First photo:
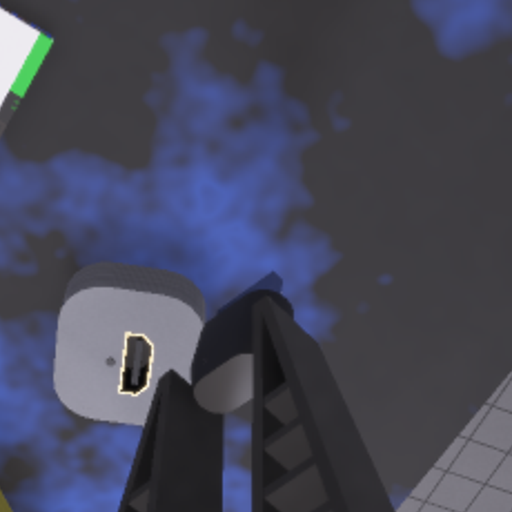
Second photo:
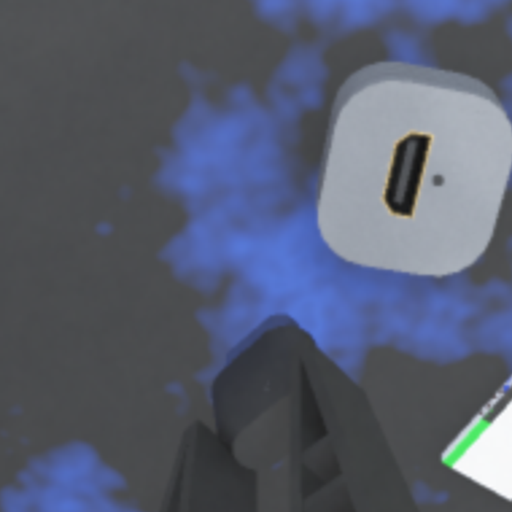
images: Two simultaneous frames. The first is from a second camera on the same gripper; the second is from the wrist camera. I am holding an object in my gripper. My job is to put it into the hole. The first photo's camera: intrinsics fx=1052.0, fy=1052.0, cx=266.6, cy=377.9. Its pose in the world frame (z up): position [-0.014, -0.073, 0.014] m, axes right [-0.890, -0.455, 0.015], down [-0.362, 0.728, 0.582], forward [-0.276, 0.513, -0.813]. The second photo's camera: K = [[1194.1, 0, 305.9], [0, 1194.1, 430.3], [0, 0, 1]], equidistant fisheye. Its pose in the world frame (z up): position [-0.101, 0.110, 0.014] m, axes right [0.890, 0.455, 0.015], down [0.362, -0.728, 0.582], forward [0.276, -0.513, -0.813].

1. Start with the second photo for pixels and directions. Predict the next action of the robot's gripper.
Tilt the object's tail end 8° left, pivoting on its tip. Turn it 38° counterclockwise, as seen from its tail end. Move the object 26.2 mm right and 22.1 mm to the near side. Then guide it straight in.
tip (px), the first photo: [253, 298]
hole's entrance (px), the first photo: [136, 365]
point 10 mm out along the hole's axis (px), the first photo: [132, 393]
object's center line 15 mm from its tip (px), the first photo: [242, 344]
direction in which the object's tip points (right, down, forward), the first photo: [0.11, -0.60, 0.79]
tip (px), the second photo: [257, 341]
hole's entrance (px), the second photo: [405, 174]
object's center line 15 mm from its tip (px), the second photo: [268, 390]
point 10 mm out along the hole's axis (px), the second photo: [411, 199]
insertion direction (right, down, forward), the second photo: [-0.02, -0.58, 0.81]
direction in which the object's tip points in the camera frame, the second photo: [-0.14, -0.56, 0.82]
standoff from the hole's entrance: 13.1 mm
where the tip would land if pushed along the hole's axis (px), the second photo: [259, 302]
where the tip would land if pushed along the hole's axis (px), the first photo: [253, 263]
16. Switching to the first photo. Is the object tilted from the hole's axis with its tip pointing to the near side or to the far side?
near side
